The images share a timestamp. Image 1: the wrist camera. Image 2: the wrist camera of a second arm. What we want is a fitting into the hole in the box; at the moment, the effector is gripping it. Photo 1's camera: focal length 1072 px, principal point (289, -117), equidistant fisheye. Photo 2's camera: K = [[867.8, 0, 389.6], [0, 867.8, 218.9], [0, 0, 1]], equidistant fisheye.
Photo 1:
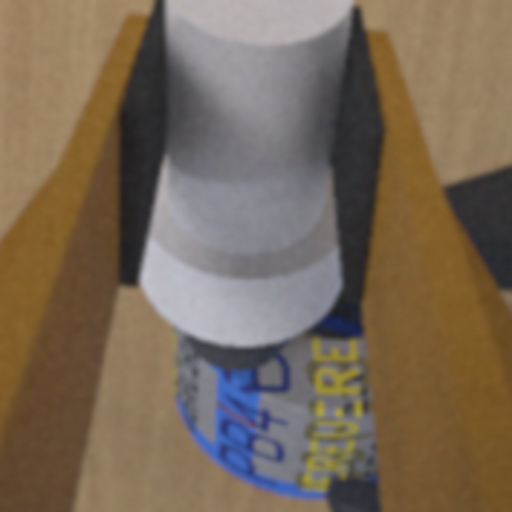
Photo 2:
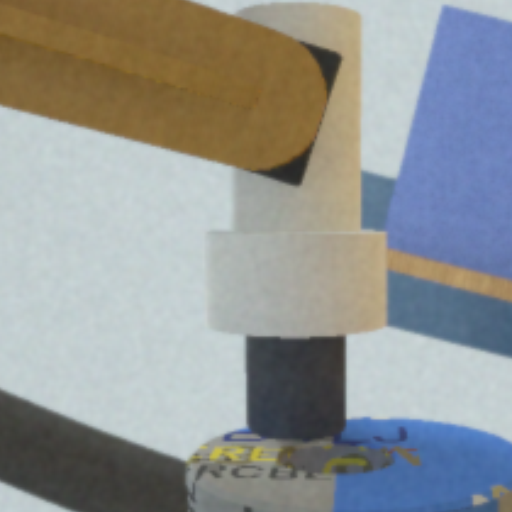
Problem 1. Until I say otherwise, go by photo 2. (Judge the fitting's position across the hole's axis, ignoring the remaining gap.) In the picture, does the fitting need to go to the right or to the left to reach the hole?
It needs to go to the right.
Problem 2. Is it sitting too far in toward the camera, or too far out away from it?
Too far out away from it
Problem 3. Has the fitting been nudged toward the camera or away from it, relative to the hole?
Away from it
